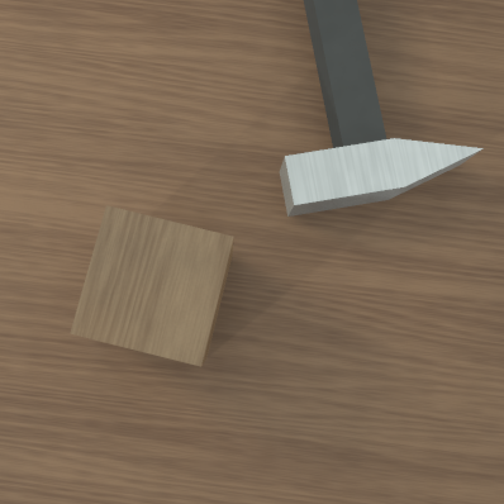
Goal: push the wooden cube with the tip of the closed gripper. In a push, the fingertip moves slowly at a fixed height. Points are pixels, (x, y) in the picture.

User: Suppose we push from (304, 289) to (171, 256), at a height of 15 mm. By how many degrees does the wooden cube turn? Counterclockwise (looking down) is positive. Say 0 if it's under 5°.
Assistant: 55
